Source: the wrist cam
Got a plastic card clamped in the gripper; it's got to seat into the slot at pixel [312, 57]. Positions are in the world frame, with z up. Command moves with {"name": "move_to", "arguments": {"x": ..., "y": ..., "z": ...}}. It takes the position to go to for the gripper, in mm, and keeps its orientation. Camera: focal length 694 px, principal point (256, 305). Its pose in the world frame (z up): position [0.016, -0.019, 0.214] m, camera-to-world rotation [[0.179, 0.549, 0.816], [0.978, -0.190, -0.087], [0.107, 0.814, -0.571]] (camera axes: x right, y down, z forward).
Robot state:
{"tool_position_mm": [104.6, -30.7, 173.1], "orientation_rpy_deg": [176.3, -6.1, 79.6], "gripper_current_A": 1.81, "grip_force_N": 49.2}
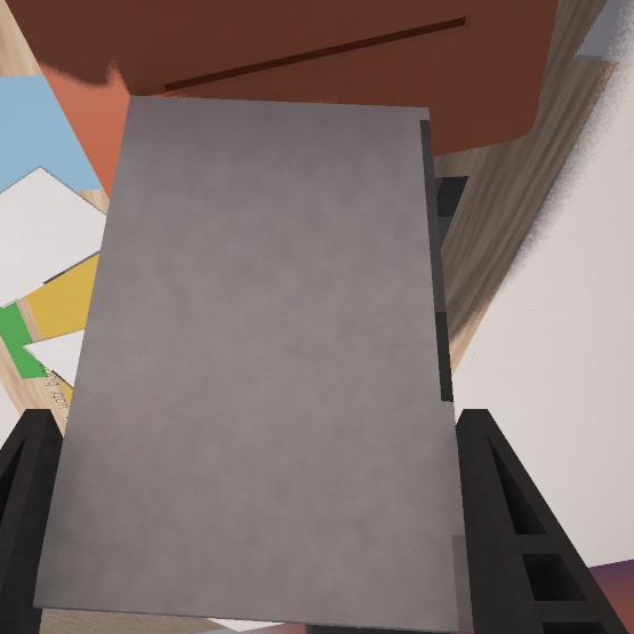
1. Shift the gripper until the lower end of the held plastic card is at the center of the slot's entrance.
{"name": "move_to", "arguments": {"x": 100.2, "y": -23.2, "z": 168.6}}
